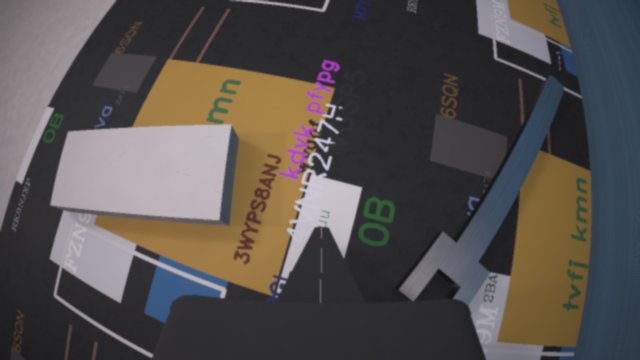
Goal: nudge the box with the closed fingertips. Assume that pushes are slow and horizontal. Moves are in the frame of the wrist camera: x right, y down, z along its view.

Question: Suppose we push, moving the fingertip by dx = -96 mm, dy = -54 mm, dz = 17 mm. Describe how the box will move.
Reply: It slides, and turns counterclockwise by about 10° (seen from above).
